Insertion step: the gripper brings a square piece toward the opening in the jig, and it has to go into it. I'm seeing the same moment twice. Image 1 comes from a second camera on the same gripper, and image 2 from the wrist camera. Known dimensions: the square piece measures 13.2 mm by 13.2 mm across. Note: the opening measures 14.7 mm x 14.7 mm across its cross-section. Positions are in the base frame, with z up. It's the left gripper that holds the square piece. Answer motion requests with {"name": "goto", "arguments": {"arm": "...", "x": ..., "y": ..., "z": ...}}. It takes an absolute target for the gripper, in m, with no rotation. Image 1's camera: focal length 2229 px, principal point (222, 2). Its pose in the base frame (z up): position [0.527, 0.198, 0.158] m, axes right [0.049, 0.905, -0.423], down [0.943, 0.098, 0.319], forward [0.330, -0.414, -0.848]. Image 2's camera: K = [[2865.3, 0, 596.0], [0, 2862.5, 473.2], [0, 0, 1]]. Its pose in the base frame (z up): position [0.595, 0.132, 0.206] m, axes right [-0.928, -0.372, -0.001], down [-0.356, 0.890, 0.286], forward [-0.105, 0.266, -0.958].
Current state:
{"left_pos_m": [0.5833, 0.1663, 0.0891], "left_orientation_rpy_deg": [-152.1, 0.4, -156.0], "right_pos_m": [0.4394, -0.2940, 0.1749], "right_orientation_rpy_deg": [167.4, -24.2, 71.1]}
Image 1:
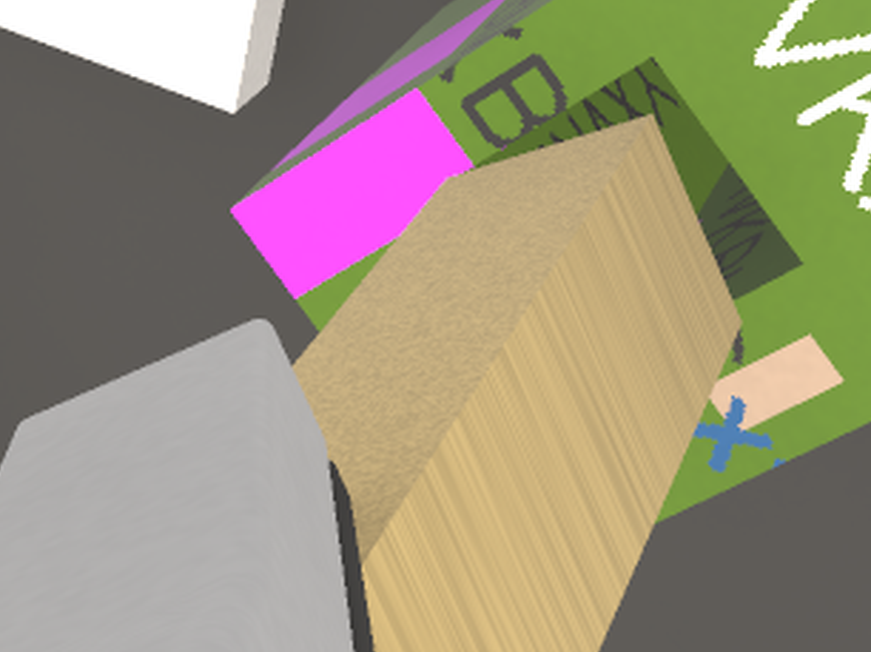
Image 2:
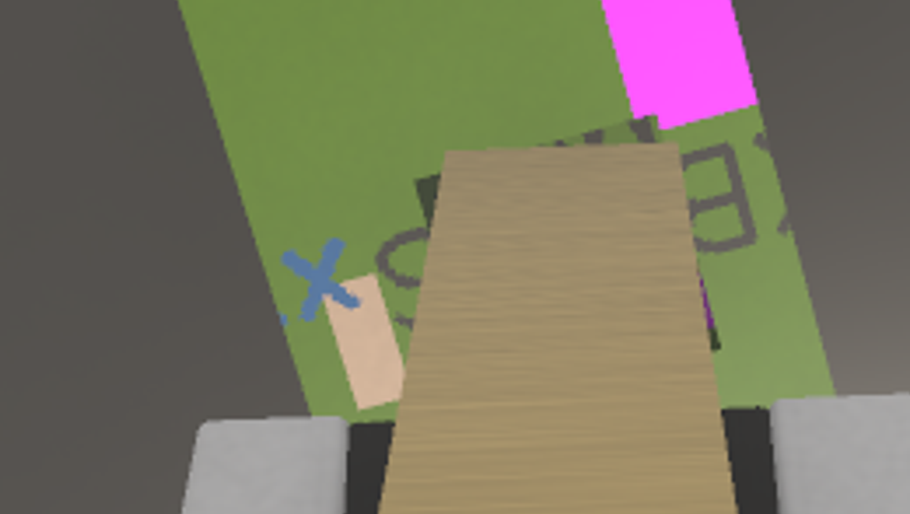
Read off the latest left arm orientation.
[-152.1, 0.4, -156.0]
